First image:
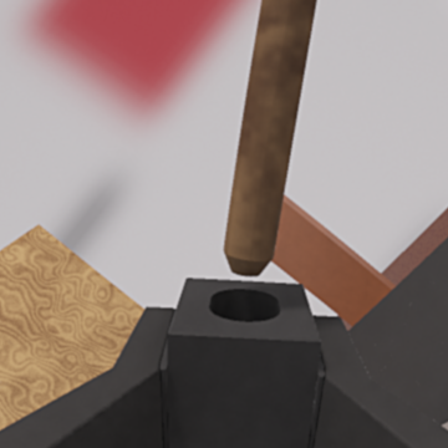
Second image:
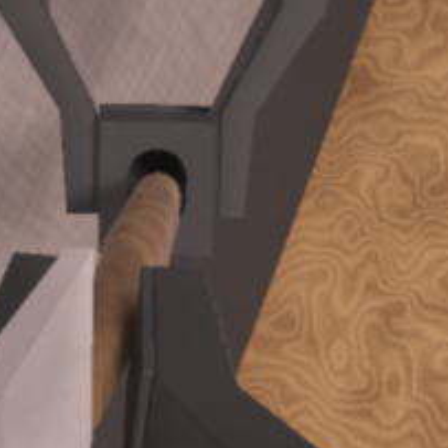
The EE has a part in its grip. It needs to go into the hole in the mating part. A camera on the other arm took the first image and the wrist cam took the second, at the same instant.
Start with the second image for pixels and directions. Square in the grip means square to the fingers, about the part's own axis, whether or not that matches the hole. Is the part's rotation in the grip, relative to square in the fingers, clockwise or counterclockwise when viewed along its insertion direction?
Counterclockwise
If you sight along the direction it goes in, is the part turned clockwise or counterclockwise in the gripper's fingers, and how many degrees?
Counterclockwise, 5 degrees
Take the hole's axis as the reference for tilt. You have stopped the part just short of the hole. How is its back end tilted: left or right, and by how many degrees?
Left, 5°
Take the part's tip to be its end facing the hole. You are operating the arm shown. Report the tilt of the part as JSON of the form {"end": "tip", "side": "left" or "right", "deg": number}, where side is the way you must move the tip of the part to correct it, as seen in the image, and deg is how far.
{"end": "tip", "side": "left", "deg": 5}
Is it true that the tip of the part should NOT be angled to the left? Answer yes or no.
no
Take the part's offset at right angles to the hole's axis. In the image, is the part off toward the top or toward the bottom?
Bottom
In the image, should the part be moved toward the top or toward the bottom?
Top
